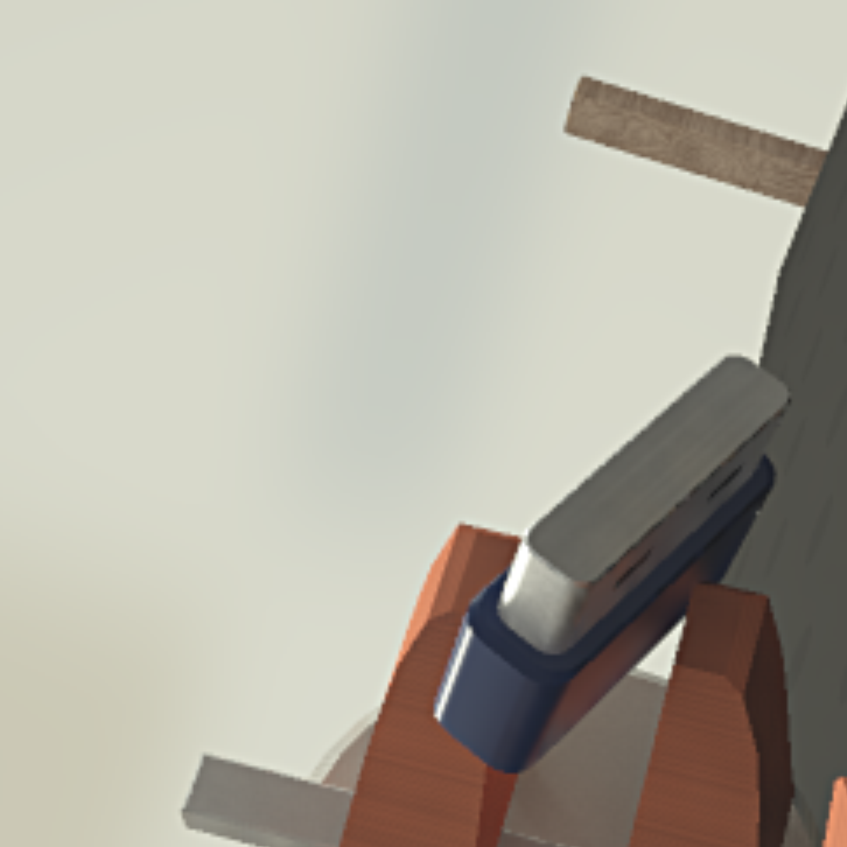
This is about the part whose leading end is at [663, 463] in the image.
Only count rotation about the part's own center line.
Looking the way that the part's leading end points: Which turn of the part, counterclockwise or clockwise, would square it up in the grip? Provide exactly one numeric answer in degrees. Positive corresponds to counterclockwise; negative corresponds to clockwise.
-23.8
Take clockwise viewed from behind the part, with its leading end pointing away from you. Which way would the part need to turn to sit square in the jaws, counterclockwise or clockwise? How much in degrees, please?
23.8° clockwise
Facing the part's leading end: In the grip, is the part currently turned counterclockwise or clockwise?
Clockwise
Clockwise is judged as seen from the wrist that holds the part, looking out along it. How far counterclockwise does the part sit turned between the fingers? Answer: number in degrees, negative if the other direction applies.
23.8
